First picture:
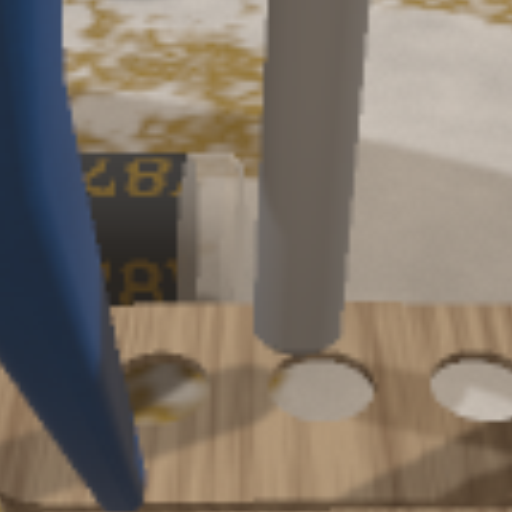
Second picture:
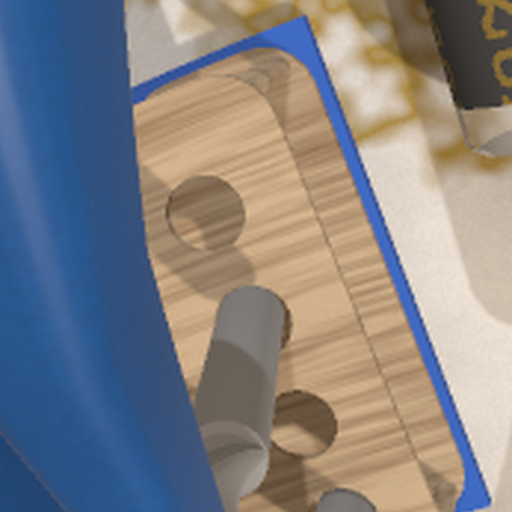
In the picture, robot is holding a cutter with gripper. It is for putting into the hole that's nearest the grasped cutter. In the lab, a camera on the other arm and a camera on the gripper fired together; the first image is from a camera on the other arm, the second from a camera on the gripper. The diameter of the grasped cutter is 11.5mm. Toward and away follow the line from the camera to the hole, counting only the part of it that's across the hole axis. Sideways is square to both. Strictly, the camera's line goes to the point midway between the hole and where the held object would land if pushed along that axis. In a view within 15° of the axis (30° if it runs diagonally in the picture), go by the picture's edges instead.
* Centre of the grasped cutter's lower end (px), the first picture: (296, 338)
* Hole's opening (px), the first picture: (320, 384)
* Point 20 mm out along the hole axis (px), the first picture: (326, 260)
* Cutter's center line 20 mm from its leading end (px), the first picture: (305, 195)
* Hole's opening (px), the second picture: (253, 323)
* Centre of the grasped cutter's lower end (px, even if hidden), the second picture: (251, 314)
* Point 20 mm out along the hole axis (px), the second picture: (224, 368)
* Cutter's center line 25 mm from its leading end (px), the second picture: (240, 369)
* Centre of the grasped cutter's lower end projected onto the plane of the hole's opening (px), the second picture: (259, 302)
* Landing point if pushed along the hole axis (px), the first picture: (296, 372)
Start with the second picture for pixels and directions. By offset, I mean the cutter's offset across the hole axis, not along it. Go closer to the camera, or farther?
Farther.
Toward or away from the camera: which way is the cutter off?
Toward the camera
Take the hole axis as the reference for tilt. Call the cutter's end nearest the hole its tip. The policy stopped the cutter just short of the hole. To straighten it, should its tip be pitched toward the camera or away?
Its tip should be pitched toward the camera.
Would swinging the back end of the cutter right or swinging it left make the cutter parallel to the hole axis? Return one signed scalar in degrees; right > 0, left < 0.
-8
